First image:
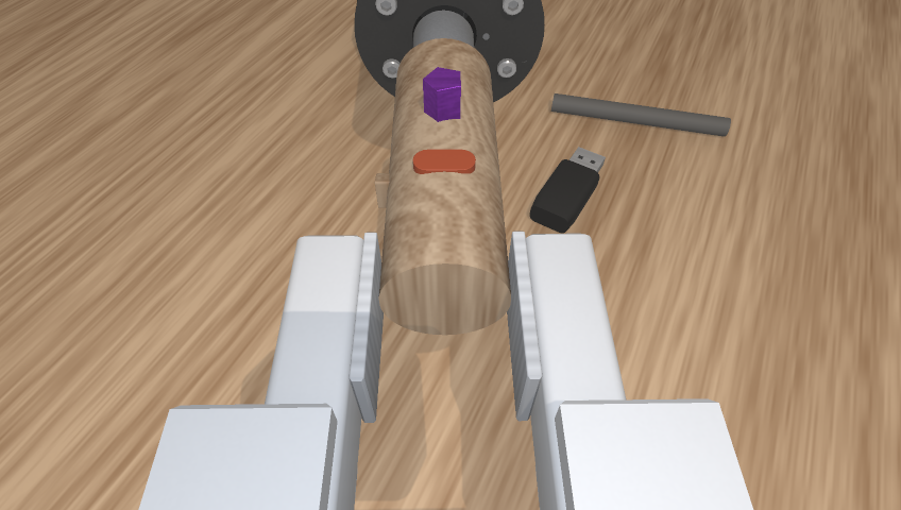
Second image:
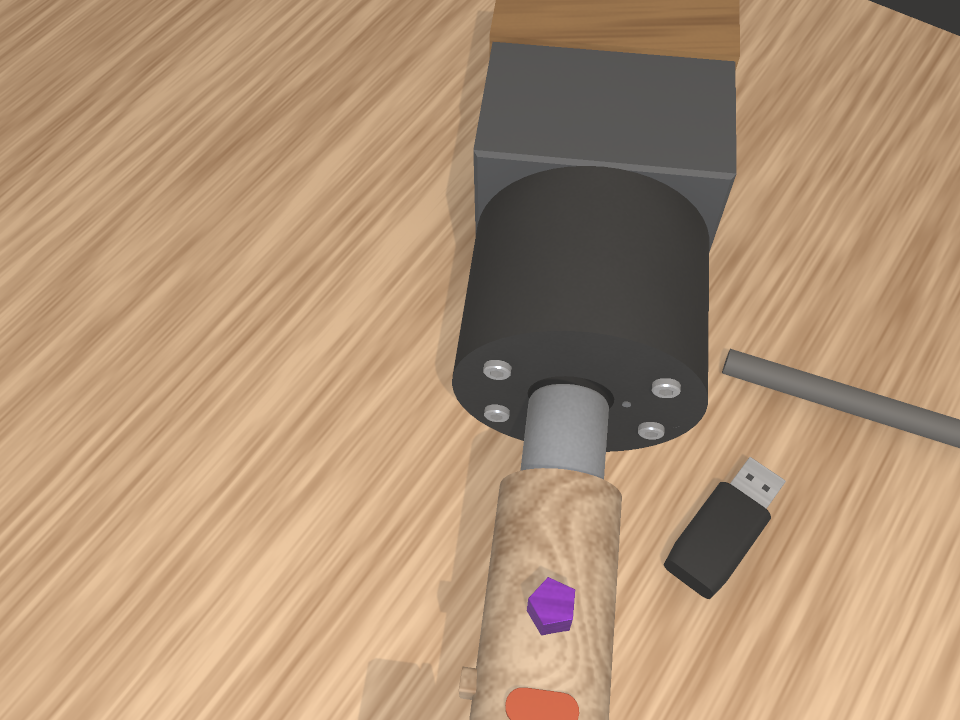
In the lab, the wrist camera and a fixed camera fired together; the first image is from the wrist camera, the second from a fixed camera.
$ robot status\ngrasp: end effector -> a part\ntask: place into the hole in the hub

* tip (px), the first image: (443, 37)
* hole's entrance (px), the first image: (444, 36)
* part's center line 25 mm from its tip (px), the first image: (443, 88)
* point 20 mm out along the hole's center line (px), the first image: (445, 75)
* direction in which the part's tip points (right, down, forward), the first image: [-0.01, -0.79, 0.61]
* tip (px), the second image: (568, 402)
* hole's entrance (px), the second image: (570, 397)
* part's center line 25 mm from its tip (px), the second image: (558, 507)
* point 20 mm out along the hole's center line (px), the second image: (563, 479)
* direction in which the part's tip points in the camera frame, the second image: [0.13, -0.86, 0.49]
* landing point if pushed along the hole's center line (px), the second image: (569, 396)
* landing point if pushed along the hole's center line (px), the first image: (443, 34)
